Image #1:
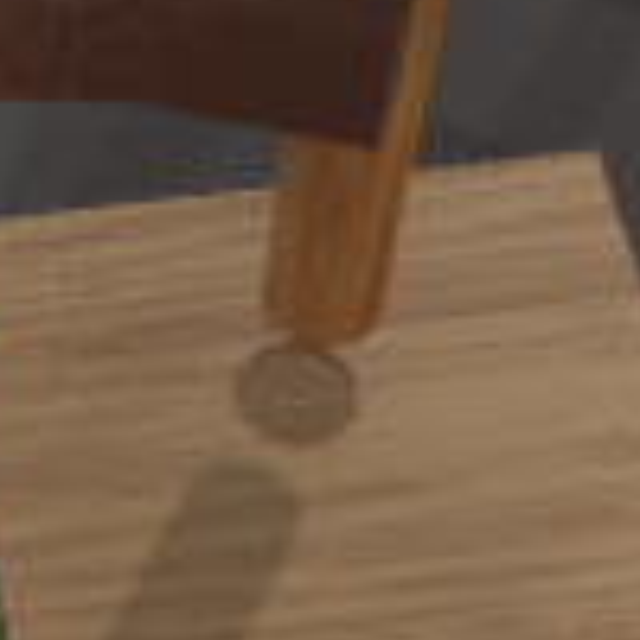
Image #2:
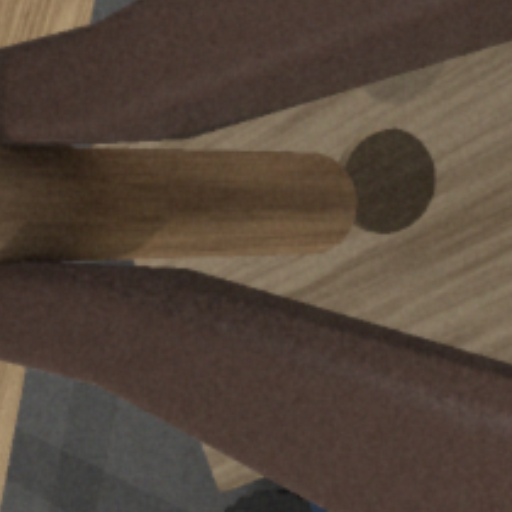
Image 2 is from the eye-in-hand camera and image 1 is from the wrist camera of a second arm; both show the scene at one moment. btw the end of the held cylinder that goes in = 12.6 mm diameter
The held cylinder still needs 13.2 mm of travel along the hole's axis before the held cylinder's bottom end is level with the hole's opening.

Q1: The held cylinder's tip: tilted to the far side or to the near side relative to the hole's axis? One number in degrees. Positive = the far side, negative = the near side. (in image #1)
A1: -3

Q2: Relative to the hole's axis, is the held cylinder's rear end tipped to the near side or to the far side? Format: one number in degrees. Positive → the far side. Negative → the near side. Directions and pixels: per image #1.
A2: 3

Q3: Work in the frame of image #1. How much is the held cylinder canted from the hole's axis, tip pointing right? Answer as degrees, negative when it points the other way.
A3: 0

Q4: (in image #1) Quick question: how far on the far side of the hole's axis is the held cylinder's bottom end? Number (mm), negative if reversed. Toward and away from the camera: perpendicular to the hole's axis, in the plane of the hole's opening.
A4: 3.4

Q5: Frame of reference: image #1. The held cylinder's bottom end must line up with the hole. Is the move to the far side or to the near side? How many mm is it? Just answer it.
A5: 3.4 mm to the near side
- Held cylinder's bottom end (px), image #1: [322, 299]
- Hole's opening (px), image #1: [296, 393]
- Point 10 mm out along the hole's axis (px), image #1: [304, 341]
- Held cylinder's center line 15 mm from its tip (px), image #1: [338, 207]
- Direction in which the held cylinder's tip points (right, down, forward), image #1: [0.00, 0.62, 0.79]
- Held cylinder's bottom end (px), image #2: [309, 203]
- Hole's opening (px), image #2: [383, 180]
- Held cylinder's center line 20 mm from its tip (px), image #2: [195, 203]
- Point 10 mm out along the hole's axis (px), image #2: [331, 176]
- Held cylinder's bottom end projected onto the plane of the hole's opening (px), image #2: [377, 208]
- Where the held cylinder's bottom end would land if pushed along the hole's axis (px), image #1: [311, 370]

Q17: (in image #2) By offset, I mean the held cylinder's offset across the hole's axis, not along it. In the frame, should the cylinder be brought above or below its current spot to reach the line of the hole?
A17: Above

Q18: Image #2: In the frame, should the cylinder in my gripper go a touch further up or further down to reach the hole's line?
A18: up
